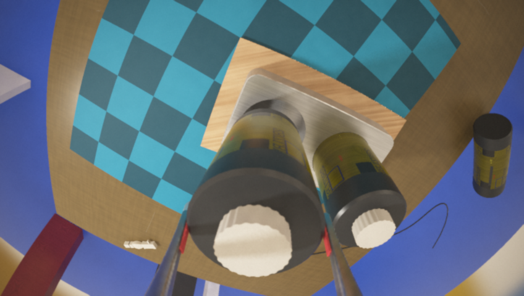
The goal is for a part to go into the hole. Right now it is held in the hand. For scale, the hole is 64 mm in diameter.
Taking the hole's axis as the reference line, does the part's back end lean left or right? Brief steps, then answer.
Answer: Leading end at (264, 143)
50 mm back along its center line: (261, 167)
If it were straight, that would be at (264, 177)
The difference has a component of 2.2 px left
At about 1.44 px/mm, that's 2.2 / 1.44 = 1.5 mm
Its back end leans asin(1.5 / 50) = 2° that way, so its leading end points right
=> Left
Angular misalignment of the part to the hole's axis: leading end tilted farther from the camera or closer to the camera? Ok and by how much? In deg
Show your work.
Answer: Leading end at (264, 143)
50 mm back along its center line: (261, 167)
If it were straight, that would be at (264, 177)
The difference has a component of 9.5 px closer to the camera
At about 1.17 px/mm, that's 9.5 / 1.17 = 8.1 mm
Its back end leans asin(8.1 / 50) = 9° that way, so its leading end points farther from the camera
=> Farther, 9 degrees
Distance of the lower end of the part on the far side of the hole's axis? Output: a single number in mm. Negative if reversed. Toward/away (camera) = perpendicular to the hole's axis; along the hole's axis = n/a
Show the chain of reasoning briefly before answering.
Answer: Leading end at (264, 143), hole at (272, 131)
Gap along the axis ≈ 18.0 mm
Pushed straight in, it lands at (264, 133)
Its miss has a component of 1.9 px farther from the camera
Scale that way ≈ 0.95 px/mm
Offset = 1.9 / 0.95 = 2.0 mm
=> 2.0
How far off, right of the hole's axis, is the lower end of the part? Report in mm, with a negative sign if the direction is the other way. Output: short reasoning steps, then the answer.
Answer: Leading end at (264, 143), hole at (272, 131)
Gap along the axis ≈ 18.0 mm
Pushed straight in, it lands at (264, 133)
Its miss has a component of 7.9 px left
Scale that way ≈ 1.06 px/mm
Offset = 7.9 / 1.06 = 7.5 mm
=> -7.5
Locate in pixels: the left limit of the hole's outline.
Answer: (238, 133)
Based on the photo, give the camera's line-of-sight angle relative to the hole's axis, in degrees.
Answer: 26 degrees
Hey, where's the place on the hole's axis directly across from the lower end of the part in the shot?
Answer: (272, 140)
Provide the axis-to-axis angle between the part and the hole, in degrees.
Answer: 10 degrees
